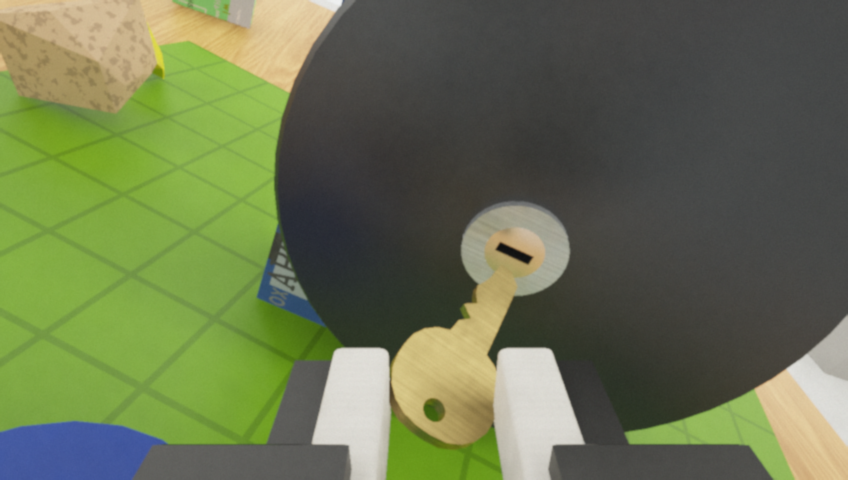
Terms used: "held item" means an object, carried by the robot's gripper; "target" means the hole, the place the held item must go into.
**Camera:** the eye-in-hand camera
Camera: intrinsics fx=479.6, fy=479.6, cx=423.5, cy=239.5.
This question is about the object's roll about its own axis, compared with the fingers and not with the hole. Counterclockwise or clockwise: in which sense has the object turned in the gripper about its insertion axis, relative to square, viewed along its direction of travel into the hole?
Clockwise

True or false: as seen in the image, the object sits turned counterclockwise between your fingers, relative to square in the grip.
False

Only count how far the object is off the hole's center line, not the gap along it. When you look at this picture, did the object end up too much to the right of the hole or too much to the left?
left

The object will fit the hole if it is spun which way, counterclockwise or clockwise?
counterclockwise

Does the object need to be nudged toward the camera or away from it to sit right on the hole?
Away from it

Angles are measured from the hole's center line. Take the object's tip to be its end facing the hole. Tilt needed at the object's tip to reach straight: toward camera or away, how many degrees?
Away, 6°

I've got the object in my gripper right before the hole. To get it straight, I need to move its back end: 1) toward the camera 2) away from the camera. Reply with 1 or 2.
1

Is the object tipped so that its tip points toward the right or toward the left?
Its tip points toward the right.
